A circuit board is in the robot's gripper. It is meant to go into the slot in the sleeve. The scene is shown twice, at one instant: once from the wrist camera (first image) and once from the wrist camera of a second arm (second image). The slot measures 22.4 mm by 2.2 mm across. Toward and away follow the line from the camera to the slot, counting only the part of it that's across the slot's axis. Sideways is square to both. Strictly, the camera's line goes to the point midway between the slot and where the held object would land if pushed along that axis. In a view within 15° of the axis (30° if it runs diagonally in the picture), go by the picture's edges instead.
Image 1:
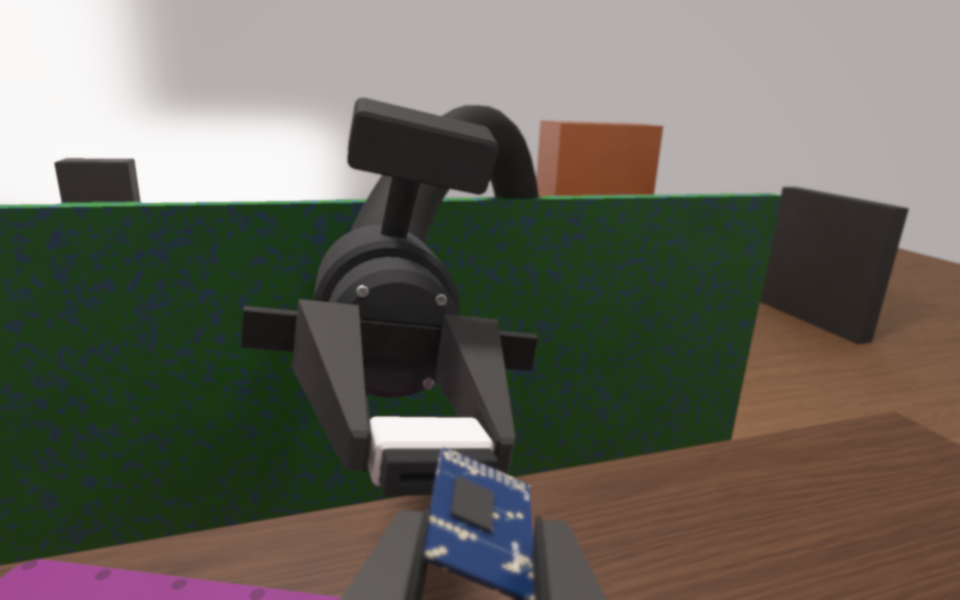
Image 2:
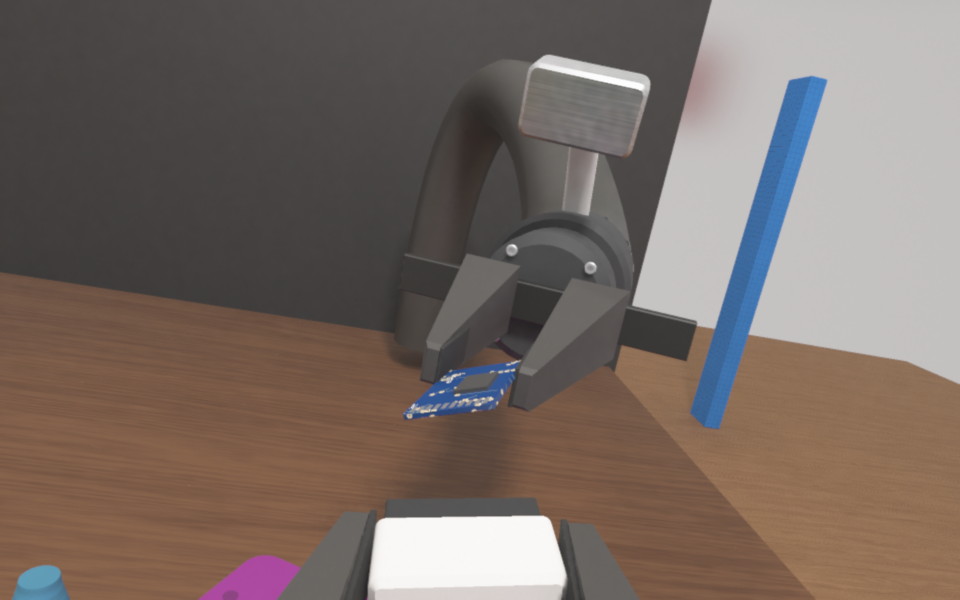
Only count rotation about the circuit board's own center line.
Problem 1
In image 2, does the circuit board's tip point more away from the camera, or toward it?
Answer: toward

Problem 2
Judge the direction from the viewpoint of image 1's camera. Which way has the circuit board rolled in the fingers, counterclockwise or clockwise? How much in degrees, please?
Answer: 24° clockwise
